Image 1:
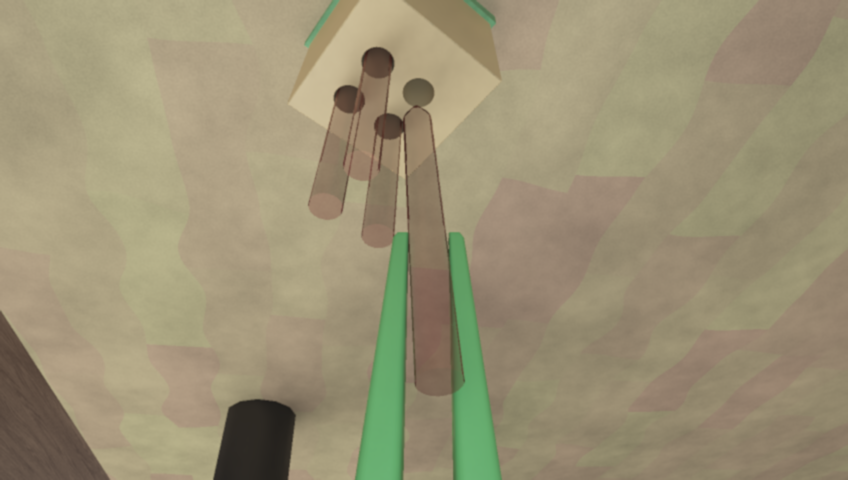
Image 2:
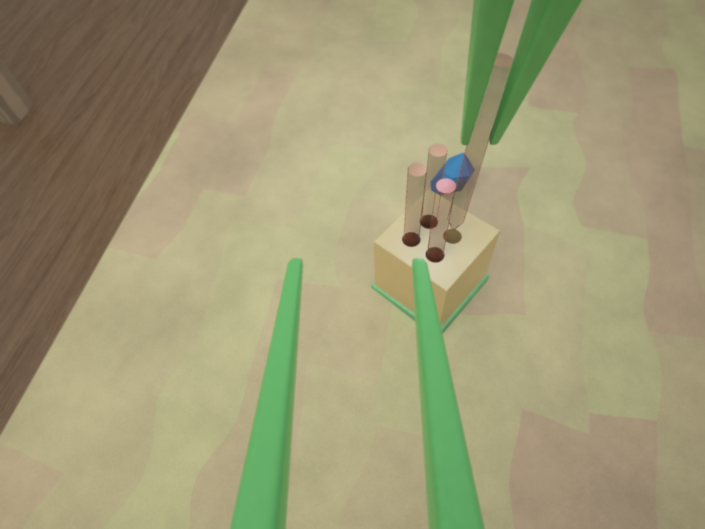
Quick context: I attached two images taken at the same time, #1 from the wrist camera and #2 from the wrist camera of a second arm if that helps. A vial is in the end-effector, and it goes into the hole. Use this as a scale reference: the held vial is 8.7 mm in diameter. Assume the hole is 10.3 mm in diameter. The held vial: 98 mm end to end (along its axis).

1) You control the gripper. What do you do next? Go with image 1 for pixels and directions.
Swing the vial's rear end 3.3° left, pivoting on its leading end. Move the vial 0.9 mm toward the camera. Then push it straight in.
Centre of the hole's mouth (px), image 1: [418, 93]
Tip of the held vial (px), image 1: [416, 108]
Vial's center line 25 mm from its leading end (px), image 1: [420, 152]
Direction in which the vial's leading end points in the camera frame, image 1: [-0.05, -0.67, 0.74]
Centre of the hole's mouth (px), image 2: [452, 236]
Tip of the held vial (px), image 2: [453, 228]
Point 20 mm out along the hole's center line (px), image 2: [457, 213]
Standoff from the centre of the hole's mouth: 8.1 mm
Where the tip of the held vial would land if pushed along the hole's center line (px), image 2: [451, 237]
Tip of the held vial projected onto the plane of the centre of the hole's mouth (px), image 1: [416, 95]
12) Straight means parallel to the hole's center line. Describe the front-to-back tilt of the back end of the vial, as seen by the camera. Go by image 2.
Leaning away from the camera
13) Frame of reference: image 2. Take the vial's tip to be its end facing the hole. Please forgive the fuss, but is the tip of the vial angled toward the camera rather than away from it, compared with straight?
Yes
